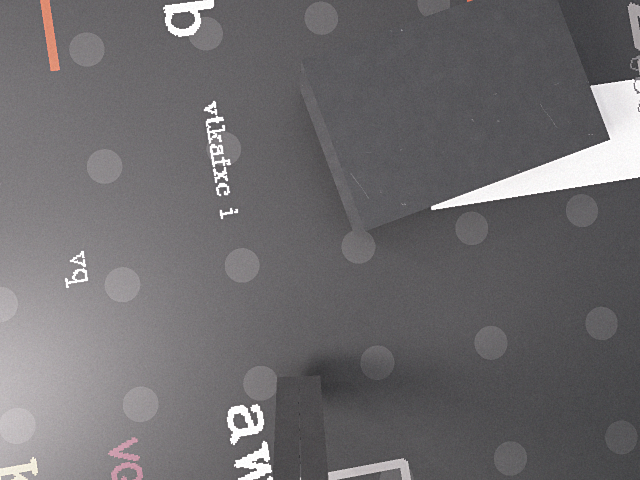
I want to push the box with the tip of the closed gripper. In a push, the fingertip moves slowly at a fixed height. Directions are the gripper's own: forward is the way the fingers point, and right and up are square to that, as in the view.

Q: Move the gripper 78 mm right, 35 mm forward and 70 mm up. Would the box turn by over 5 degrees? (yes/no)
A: yes

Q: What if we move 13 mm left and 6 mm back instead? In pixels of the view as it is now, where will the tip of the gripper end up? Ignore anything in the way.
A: (247, 407)
